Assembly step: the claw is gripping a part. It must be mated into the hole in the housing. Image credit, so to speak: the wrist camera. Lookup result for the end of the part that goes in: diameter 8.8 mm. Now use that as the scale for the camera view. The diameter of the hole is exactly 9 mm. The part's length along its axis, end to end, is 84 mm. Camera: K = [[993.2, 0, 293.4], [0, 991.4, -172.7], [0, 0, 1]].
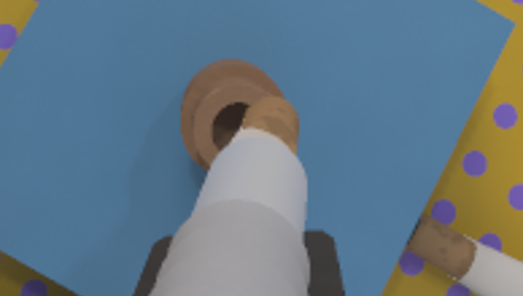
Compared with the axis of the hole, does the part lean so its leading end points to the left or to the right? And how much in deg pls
Right, 8°
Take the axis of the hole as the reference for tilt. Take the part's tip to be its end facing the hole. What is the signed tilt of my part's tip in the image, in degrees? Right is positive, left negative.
8°
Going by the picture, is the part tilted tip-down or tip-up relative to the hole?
tip-up
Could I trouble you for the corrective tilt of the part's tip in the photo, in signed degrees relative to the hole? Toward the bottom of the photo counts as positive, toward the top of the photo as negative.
+8°
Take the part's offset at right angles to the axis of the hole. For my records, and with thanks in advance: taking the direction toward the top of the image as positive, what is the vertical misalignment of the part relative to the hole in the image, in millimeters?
+2 mm
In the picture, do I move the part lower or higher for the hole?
Move it lower in the picture.
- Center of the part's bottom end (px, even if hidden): (271, 123)
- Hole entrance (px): (238, 130)
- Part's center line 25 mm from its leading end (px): (259, 176)
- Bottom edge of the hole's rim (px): (238, 158)
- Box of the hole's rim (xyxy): [211, 102, 265, 158]
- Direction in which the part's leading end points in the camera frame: [0.04, 0.03, 1.00]
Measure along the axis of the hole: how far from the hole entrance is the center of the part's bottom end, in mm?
Unclear when looking along the axis: about 8 to 27 mm. A side view would settle it.
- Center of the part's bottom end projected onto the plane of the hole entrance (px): (265, 114)
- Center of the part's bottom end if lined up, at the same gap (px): (242, 140)
